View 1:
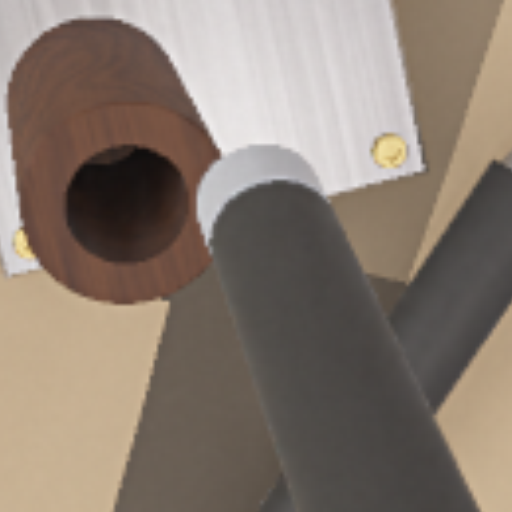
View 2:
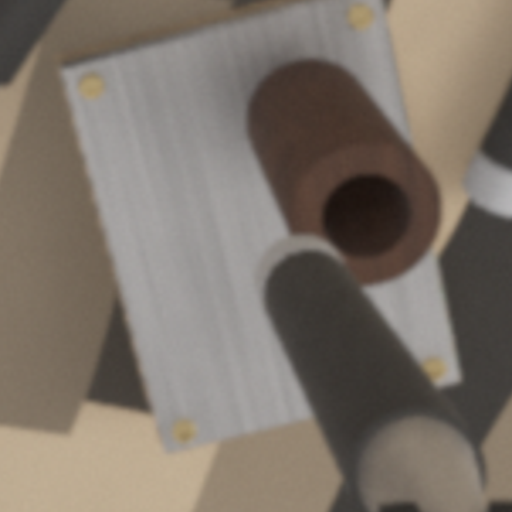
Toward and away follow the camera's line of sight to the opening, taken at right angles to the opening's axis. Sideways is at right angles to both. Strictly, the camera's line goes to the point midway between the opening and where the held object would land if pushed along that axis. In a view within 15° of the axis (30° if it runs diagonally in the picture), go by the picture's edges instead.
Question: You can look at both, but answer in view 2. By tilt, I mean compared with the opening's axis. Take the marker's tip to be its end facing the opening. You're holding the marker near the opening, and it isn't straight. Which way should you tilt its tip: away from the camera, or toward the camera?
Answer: toward
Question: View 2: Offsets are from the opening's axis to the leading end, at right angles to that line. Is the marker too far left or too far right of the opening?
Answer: left
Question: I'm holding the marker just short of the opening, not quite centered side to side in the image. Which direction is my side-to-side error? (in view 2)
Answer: Leftward.
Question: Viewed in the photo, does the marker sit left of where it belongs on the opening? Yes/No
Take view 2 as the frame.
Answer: Yes
